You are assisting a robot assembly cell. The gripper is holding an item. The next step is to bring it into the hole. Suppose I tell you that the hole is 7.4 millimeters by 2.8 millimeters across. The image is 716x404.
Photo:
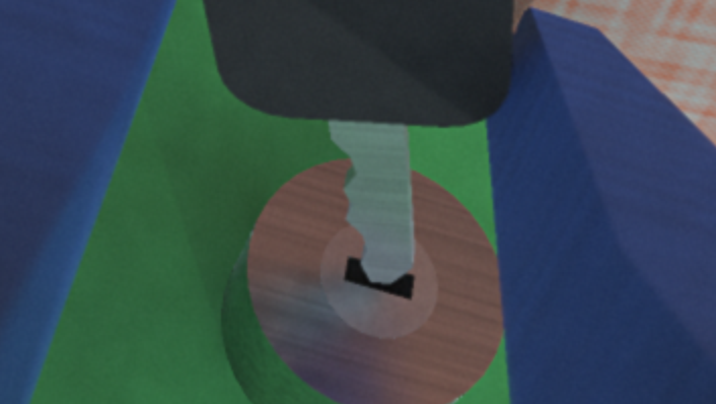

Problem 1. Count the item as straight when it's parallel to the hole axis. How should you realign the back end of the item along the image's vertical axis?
Tilt it down
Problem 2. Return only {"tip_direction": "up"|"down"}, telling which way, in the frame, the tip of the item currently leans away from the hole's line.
{"tip_direction": "down"}
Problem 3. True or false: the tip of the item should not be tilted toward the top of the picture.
False
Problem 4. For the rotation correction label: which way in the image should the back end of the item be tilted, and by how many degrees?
Right, 20.0°
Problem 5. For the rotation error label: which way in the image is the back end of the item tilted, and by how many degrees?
Left, 20.0°
